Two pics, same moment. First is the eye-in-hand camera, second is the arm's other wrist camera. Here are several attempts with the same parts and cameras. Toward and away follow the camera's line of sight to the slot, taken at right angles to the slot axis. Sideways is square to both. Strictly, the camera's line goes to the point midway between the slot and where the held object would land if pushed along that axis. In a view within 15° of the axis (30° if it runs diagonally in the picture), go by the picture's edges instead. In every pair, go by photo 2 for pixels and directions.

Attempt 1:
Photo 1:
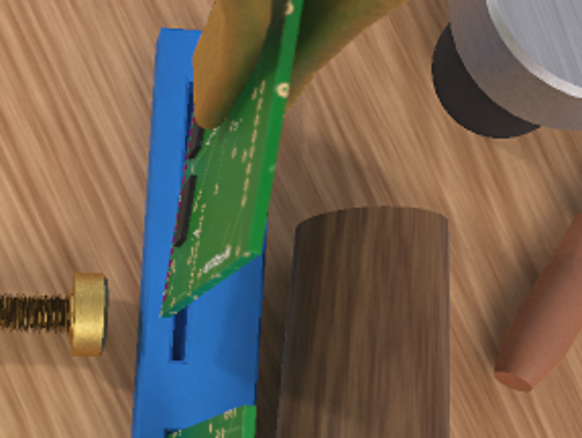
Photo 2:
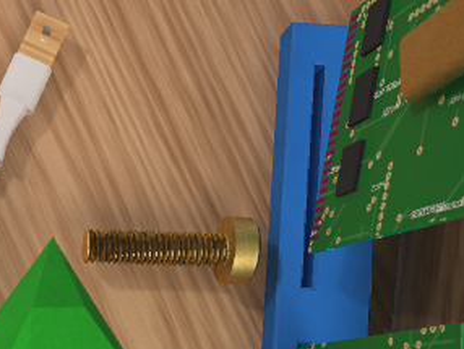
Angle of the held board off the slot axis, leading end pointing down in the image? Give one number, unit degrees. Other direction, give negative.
-4

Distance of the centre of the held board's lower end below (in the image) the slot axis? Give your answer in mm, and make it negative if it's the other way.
-5.0

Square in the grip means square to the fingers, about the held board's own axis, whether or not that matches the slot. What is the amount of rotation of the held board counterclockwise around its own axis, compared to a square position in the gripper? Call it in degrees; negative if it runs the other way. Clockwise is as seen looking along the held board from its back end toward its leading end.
-10

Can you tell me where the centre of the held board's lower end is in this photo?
x=332, y=134

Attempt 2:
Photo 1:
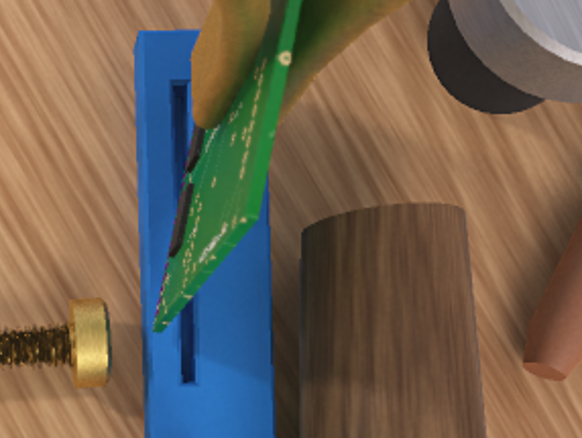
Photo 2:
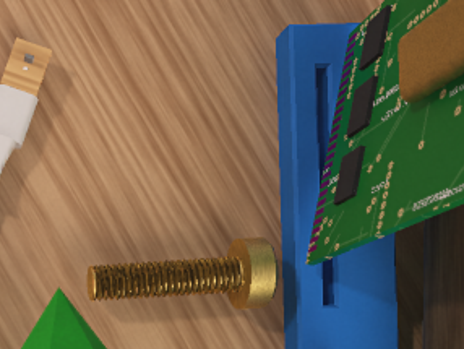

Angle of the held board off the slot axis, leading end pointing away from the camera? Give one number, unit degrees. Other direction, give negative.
-1

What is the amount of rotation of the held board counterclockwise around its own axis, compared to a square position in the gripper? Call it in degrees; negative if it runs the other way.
-13

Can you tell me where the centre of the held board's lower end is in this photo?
x=330, y=149

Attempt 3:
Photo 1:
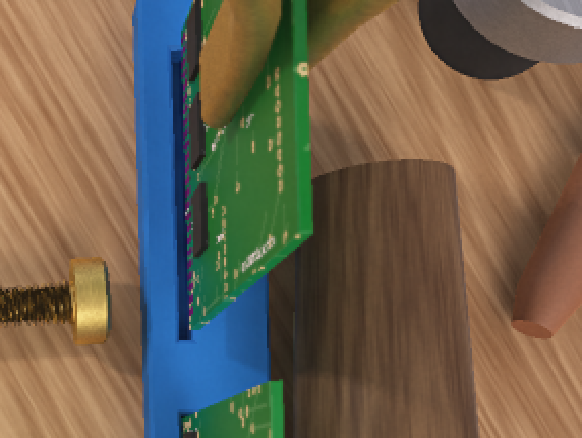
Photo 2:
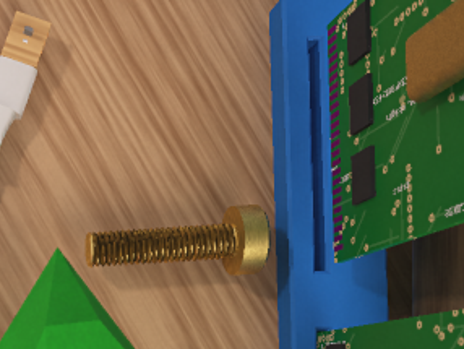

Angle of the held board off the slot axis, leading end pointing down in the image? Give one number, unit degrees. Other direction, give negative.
0

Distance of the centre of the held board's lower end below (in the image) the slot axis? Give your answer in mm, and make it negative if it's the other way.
0.0

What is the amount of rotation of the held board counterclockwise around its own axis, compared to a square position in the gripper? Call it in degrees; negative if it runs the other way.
0

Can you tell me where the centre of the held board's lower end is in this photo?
x=333, y=144

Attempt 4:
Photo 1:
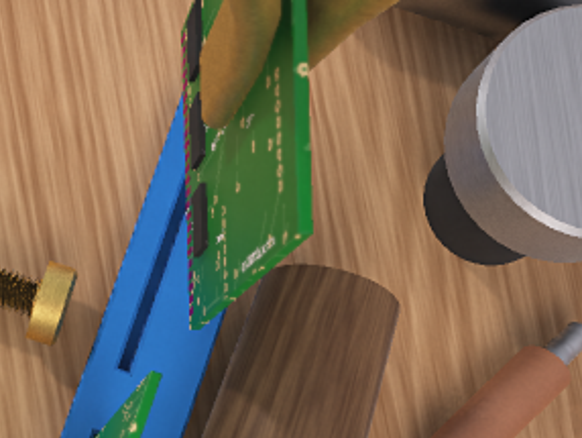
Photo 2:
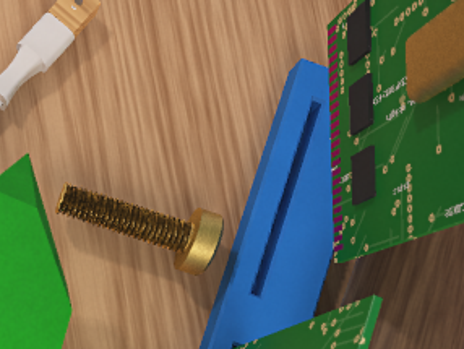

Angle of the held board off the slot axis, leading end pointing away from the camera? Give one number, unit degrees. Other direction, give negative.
5

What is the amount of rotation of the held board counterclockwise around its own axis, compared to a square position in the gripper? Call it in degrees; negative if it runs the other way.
0

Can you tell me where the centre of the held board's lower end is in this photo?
x=333, y=144
